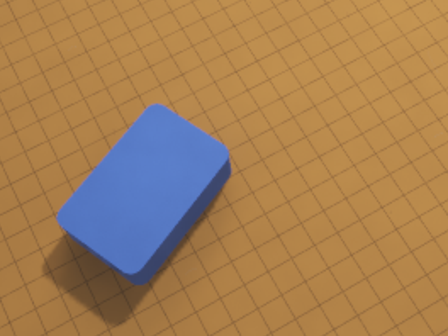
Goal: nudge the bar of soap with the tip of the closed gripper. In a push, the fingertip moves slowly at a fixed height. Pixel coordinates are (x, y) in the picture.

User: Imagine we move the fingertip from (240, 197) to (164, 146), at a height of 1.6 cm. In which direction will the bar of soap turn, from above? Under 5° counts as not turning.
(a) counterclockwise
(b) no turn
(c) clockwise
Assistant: a
